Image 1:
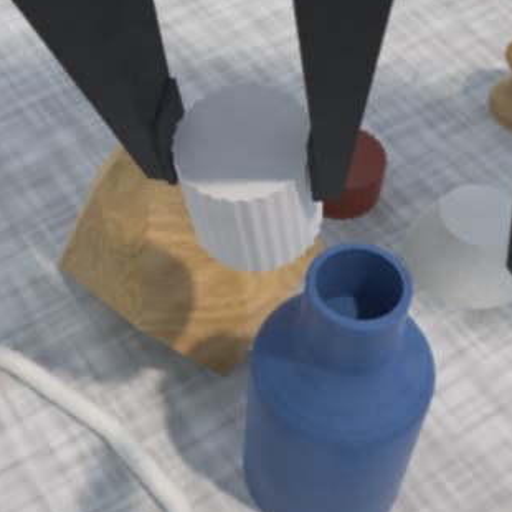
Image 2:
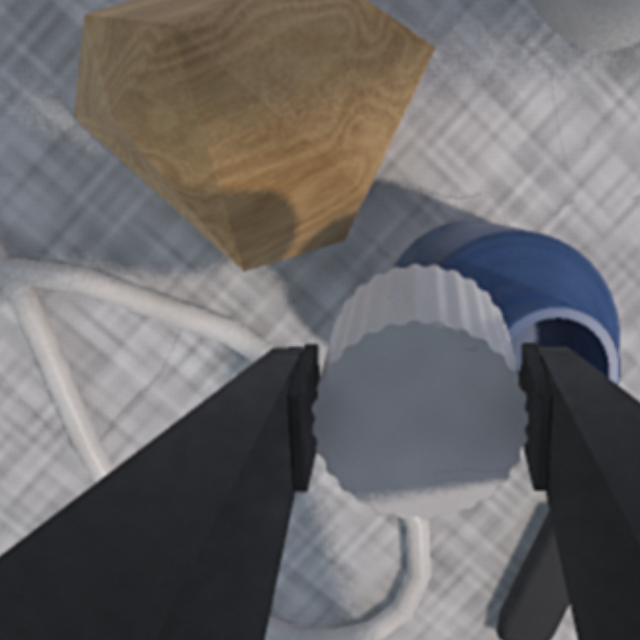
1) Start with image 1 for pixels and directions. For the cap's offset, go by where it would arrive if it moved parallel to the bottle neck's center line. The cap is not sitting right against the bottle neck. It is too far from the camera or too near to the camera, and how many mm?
Too far from the camera, by 8 mm.

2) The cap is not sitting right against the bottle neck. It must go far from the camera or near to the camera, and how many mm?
Near to the camera, by 8 mm.

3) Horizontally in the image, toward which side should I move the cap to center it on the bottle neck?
The right.

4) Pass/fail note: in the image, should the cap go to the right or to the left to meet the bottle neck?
To the right

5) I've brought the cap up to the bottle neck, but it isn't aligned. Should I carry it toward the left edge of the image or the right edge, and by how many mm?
The right edge, 23 mm

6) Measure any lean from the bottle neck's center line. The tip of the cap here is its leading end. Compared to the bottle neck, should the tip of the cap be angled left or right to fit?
Left.

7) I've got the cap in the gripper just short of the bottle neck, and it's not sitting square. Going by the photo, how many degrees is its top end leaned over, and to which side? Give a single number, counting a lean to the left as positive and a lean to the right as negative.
7°

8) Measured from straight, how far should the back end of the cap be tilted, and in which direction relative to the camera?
9°, away from the camera
